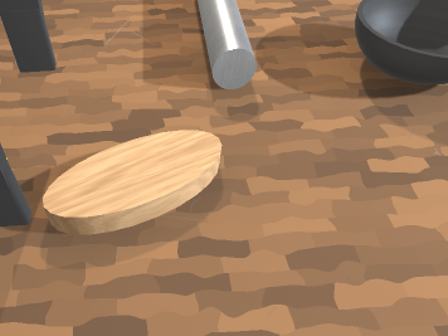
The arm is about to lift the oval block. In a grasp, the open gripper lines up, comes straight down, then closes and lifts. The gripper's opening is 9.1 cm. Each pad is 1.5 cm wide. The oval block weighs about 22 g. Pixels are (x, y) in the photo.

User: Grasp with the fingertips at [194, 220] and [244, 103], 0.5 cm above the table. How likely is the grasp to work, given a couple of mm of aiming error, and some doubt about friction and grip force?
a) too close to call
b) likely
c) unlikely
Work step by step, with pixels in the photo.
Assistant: Way in: clear.
The fingers overlap it by 0.8 cm from their tips.
They only catch its edge, so the first finger pushes it aside.
Answer: c
